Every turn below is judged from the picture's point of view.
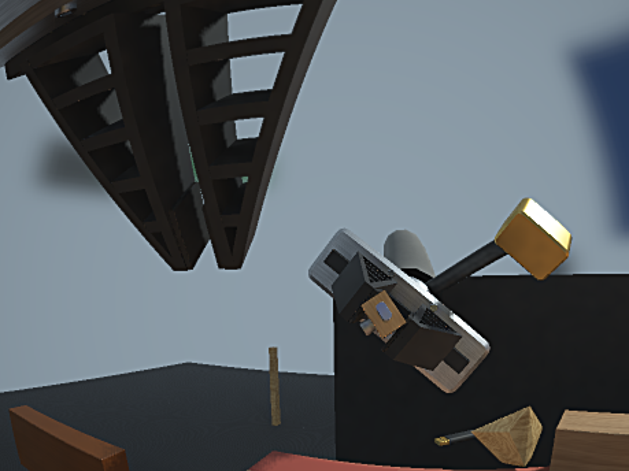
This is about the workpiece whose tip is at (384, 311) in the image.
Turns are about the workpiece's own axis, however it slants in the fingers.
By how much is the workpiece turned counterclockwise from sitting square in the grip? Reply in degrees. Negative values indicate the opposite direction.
-17
